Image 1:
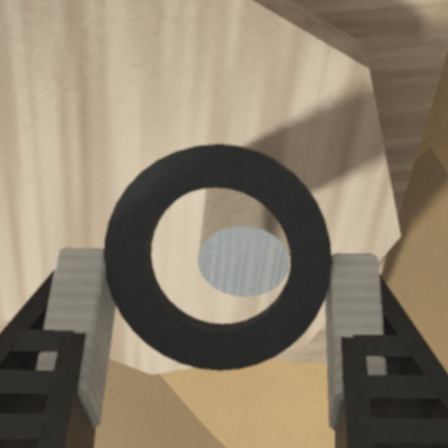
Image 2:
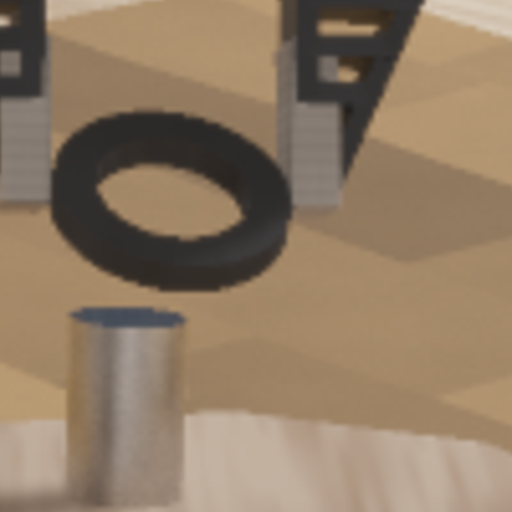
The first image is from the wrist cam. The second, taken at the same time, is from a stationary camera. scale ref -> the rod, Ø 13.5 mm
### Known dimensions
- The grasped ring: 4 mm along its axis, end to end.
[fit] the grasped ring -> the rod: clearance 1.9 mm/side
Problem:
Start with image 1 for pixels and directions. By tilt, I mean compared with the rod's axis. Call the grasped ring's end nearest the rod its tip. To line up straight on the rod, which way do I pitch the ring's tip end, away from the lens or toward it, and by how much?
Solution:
Toward the lens, 29°
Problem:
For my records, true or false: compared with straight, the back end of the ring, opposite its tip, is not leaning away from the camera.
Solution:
True
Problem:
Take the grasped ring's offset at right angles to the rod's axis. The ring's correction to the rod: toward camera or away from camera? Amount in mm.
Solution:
Away from camera, 12.3 mm.
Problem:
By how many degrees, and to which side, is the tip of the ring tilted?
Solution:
5° to the right
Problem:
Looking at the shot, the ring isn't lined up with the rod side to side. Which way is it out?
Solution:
Left
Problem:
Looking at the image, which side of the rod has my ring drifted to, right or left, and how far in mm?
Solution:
Left, 3.1 mm
